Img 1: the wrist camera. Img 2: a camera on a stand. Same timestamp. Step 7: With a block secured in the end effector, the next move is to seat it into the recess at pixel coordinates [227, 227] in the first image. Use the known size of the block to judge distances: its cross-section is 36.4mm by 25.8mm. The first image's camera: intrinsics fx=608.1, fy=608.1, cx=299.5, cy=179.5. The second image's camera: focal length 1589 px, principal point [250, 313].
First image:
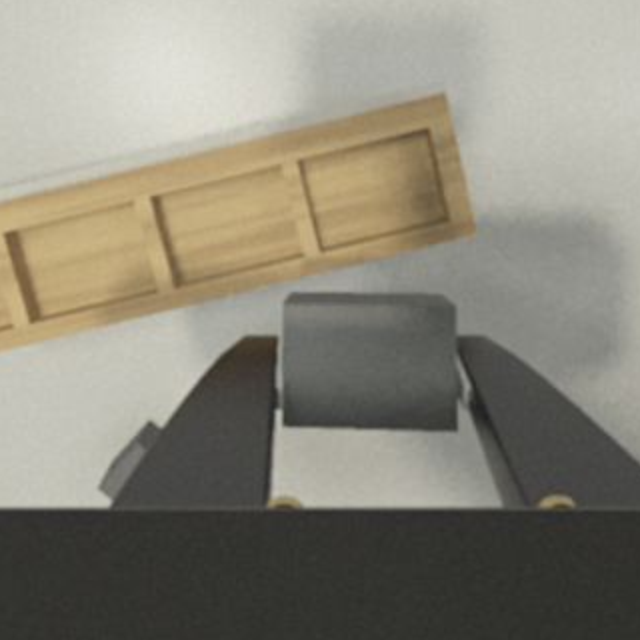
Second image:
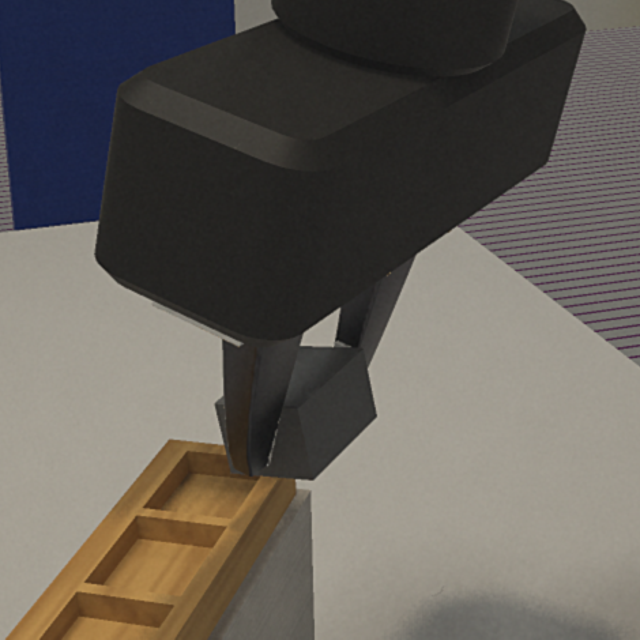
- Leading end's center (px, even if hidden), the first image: [365, 346]
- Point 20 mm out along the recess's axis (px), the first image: [218, 240]
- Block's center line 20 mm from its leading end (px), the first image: [368, 365]
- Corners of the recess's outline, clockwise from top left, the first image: [149, 196], [281, 163], [304, 257], [174, 289]
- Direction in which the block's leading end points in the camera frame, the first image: [0.07, 0.07, 1.00]
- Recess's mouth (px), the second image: [157, 553]
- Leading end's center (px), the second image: [305, 445]
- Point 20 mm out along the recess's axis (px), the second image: [153, 486]
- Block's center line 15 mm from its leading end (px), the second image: [294, 396]
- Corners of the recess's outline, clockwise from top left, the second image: [136, 515], [227, 526], [180, 596], [83, 582]
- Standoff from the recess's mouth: 22 mm
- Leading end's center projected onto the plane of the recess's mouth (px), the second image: [307, 518]
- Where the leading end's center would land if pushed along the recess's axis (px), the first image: [356, 317]
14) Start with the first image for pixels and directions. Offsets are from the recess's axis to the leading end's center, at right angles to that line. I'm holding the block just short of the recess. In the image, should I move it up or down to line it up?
up
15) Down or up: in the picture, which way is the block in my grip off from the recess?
down
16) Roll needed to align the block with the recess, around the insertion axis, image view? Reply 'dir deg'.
ccw 14
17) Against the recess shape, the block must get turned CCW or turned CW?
CCW
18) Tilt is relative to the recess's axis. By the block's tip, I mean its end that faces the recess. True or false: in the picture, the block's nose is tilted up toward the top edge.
False
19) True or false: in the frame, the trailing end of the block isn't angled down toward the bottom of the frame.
True
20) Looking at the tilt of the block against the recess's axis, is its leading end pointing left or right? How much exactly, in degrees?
Right, 5 degrees
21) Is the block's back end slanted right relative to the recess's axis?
No
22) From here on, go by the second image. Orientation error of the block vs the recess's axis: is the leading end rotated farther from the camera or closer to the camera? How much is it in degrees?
Closer, 1 degree
